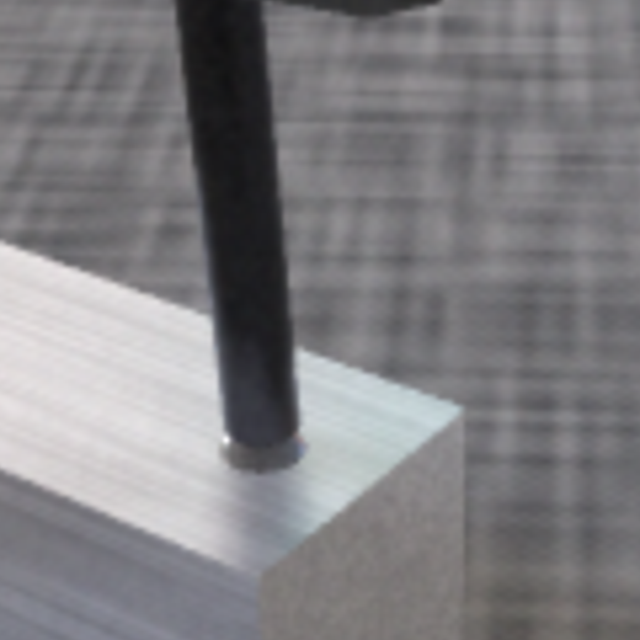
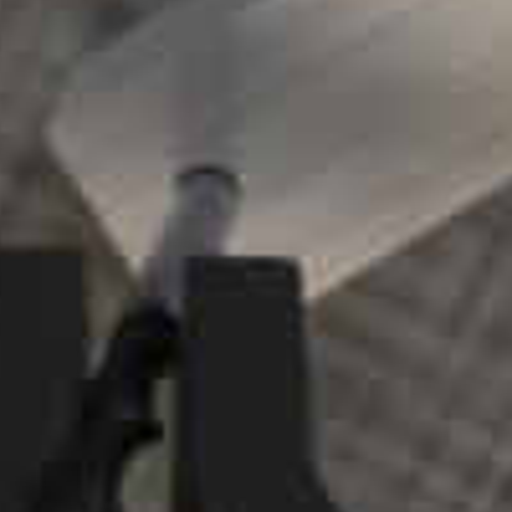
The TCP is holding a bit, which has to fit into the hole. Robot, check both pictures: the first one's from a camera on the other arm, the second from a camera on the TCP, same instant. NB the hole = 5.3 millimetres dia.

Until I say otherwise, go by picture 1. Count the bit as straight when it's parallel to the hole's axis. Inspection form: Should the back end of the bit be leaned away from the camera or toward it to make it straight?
The back end should be leaned 5.1° away from the camera.
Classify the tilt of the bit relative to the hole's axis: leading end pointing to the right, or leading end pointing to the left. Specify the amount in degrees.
2.8° right
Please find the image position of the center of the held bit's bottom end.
(262, 428)
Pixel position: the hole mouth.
(262, 448)
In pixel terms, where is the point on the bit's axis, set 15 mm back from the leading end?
(242, 232)
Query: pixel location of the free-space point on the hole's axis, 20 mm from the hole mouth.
(251, 169)
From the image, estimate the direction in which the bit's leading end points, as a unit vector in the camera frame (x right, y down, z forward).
[0.08, 0.79, 0.61]
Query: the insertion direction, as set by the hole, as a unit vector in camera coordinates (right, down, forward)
[0.03, 0.84, 0.53]
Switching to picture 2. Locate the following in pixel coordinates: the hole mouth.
(207, 197)
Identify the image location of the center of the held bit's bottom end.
(207, 204)
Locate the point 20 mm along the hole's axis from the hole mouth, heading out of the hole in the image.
(198, 290)
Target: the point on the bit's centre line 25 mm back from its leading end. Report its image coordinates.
(169, 299)
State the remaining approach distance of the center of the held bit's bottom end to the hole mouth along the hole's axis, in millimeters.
1.5 mm
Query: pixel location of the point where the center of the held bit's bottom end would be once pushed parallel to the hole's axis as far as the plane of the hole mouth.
(208, 198)
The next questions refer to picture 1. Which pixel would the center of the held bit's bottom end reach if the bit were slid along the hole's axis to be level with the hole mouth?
(263, 447)
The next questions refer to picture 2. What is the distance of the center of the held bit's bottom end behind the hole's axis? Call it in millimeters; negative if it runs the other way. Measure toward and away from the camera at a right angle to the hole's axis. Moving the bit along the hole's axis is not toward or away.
0.1
